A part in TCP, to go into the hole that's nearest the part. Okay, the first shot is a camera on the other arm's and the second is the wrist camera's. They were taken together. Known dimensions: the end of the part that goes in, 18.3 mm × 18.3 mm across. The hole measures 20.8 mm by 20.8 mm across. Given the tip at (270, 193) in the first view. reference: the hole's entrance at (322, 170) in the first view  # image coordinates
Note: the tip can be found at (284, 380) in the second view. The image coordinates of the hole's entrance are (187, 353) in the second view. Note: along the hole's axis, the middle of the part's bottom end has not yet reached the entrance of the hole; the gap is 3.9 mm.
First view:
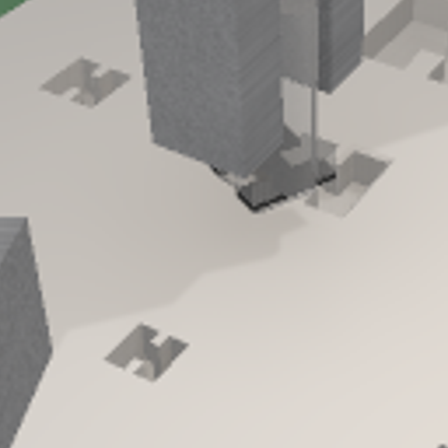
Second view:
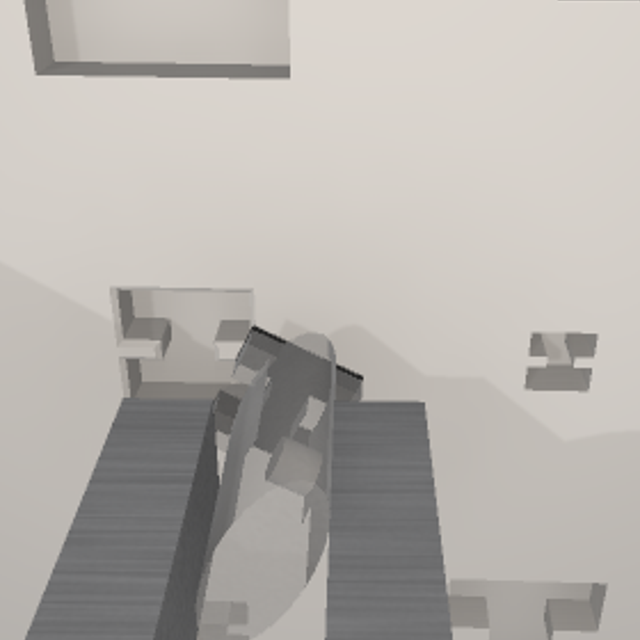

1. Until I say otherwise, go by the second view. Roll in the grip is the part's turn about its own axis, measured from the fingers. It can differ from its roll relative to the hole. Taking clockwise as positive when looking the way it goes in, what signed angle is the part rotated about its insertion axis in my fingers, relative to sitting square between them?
27°

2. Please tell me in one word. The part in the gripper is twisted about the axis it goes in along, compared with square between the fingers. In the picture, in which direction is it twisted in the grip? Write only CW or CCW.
CW

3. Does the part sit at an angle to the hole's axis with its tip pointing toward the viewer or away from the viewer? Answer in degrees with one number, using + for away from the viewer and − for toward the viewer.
1

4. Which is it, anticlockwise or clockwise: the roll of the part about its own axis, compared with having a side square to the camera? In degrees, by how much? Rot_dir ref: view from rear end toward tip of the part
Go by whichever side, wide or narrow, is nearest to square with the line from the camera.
clockwise, 19°

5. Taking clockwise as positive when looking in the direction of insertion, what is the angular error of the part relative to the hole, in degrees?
27°

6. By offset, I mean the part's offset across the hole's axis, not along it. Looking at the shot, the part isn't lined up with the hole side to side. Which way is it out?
Right

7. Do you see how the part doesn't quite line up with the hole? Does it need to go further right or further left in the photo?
It needs to go further left.
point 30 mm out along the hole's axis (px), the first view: (324, 43)
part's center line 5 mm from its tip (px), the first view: (269, 173)
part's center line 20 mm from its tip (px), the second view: (276, 446)
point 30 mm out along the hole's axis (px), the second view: (149, 453)
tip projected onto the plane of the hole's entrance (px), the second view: (286, 368)
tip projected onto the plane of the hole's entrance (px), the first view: (270, 208)
